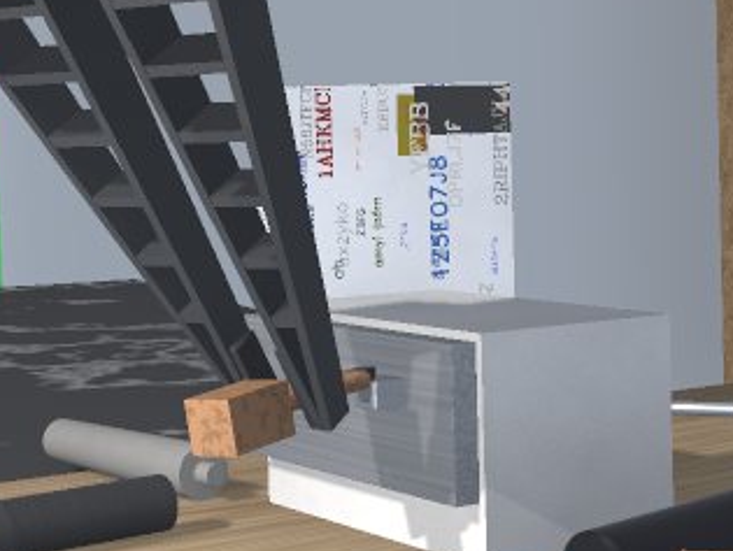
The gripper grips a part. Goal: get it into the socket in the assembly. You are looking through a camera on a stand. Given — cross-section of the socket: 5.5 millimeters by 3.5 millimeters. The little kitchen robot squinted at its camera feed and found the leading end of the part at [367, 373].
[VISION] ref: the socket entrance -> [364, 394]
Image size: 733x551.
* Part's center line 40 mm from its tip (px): [232, 420]
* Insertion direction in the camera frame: [0.83, -0.05, 0.55]
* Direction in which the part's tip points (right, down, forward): [0.61, -0.15, 0.78]
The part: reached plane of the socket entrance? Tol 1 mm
Yes
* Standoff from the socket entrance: 1 mm
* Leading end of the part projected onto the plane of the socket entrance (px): [371, 373]
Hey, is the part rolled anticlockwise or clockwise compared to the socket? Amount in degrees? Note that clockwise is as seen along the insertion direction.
Can't tell exactly from this view: probably between 28° clockwise and 15° anticlockwise. I'd look again from closer, or from another side.
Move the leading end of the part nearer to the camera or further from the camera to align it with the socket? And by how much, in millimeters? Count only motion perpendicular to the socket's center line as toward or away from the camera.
Further, 4 mm
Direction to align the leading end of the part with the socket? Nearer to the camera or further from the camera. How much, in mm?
Further, 4 mm
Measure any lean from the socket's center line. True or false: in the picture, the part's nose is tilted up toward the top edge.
True
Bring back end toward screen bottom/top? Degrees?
Toward screen top, 8°
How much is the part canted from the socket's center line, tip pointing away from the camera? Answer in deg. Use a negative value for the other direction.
+17
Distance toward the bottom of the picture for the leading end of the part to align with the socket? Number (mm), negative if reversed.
+4
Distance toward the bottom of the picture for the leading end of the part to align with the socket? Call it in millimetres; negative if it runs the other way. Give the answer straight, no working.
+4
